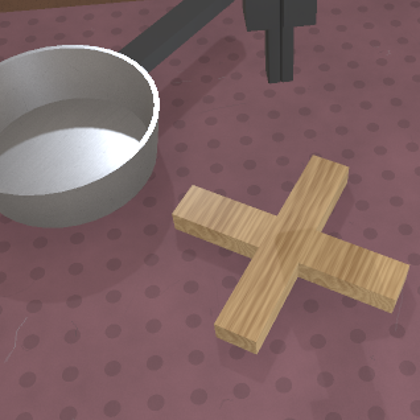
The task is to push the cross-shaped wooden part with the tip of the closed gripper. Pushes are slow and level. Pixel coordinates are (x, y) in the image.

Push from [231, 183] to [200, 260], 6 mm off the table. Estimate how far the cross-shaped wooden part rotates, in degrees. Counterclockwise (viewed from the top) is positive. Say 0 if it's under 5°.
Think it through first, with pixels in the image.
In the image, it goes mostly down.
The center of mass is at [287, 246].
The push's line passes left of the center of mass.
Pushing down, left of the center of mass, turns it counterclockwise.
Answer: 33
